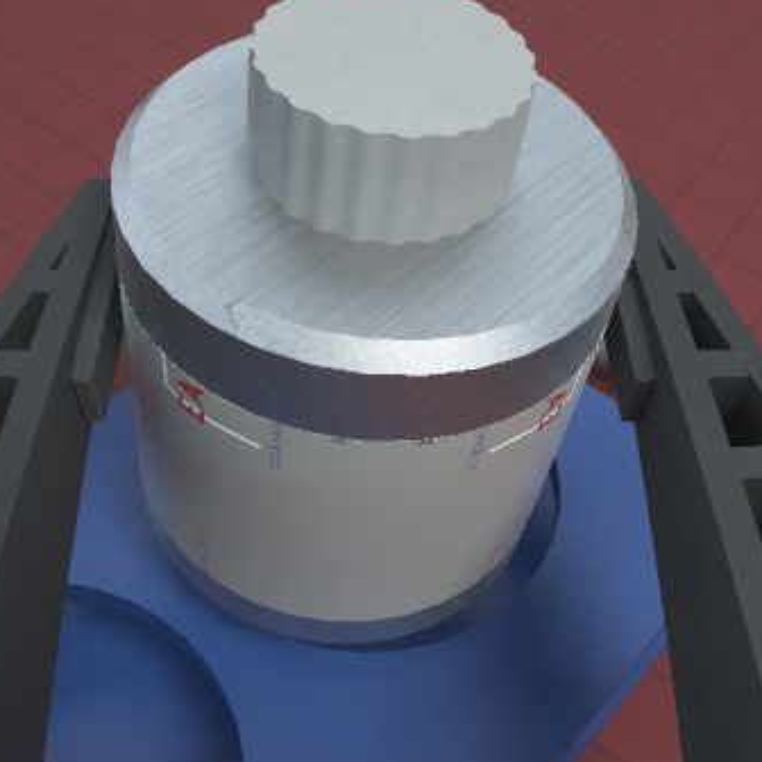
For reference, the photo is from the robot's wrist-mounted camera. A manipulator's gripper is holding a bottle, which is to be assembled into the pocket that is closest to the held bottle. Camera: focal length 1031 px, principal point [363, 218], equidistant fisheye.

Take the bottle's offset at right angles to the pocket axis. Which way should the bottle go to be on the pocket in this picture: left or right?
right

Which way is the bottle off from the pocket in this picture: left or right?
left

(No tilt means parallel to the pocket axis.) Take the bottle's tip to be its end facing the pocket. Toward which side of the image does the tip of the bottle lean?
Left

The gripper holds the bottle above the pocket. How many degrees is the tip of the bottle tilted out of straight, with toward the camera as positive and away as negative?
-2°

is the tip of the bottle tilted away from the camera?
yes

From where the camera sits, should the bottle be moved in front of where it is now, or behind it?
behind
